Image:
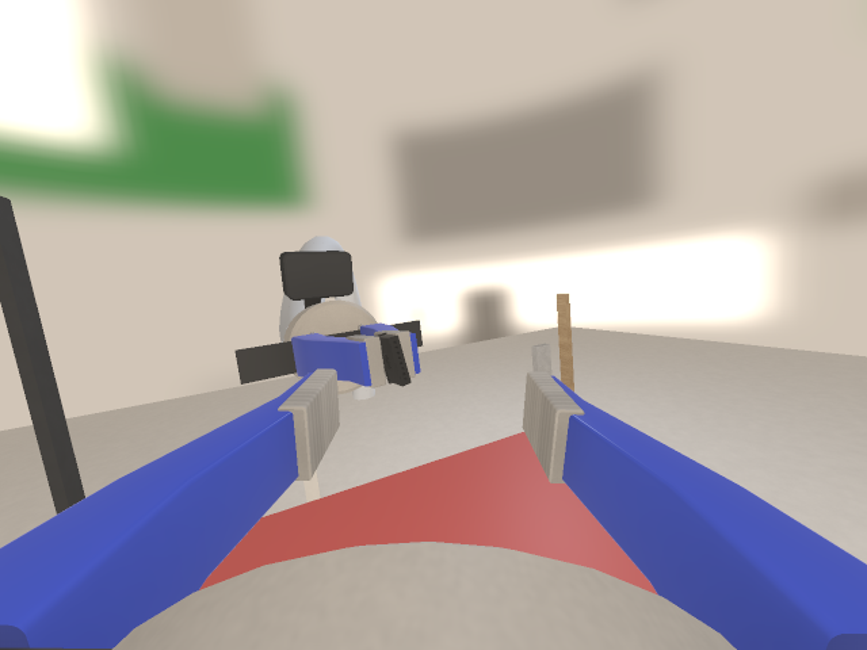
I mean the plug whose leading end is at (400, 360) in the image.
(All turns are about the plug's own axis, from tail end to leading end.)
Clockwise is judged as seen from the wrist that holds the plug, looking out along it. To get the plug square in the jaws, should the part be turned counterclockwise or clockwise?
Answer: Counterclockwise
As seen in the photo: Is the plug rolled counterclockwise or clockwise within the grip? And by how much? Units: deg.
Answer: Counterclockwise, 8°
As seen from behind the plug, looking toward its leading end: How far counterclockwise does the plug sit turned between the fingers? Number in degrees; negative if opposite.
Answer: -8
